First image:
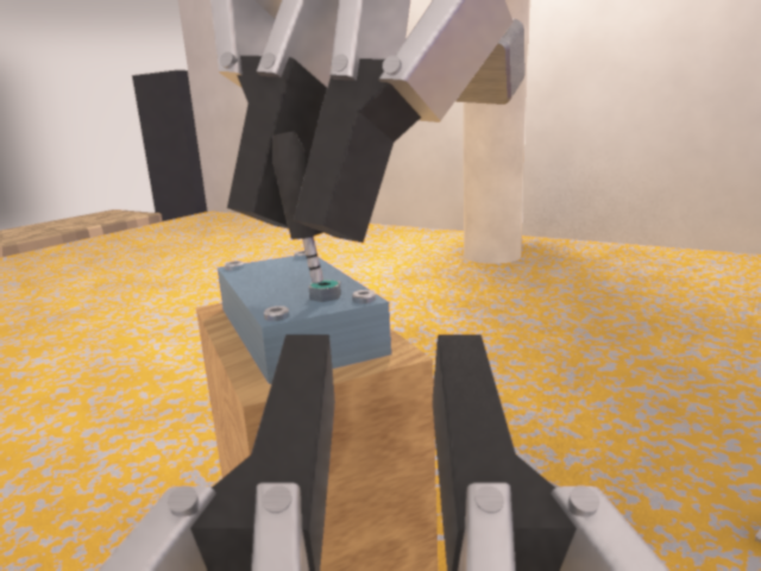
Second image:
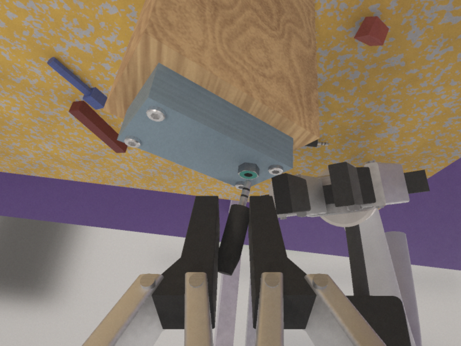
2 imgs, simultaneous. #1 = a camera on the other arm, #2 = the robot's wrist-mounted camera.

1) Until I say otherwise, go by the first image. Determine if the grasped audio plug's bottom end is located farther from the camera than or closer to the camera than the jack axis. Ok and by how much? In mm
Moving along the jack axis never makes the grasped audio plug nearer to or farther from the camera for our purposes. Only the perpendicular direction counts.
closer, 3.0 mm
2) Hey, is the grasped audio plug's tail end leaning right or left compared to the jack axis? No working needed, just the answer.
left
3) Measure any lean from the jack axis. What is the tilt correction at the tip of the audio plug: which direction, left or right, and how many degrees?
Left, 8°
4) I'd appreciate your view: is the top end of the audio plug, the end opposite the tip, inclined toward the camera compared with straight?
No
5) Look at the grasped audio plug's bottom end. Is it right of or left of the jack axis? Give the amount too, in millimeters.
left, 1.8 mm
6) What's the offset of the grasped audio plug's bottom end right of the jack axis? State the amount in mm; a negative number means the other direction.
-1.8
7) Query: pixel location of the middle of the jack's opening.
(324, 284)
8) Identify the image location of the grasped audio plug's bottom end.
(318, 282)
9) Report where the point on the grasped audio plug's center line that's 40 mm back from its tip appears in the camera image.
(286, 143)
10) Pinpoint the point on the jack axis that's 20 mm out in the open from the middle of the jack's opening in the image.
(318, 217)
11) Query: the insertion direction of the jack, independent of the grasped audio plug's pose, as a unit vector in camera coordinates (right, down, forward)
[0.05, 0.95, 0.30]
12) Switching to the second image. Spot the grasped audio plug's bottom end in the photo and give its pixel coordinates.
(248, 181)
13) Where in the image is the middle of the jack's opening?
(248, 174)
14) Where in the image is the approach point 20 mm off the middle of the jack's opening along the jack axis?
(244, 216)
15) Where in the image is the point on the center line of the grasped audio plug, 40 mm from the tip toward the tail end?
(226, 266)
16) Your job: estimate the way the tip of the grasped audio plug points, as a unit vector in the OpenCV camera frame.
[0.25, -0.87, 0.43]
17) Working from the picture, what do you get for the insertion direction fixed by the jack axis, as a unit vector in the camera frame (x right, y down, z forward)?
[0.10, -0.88, 0.46]
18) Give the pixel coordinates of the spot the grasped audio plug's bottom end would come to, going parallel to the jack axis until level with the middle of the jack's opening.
(248, 178)
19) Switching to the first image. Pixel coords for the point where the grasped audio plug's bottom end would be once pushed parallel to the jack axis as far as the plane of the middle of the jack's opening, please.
(318, 287)
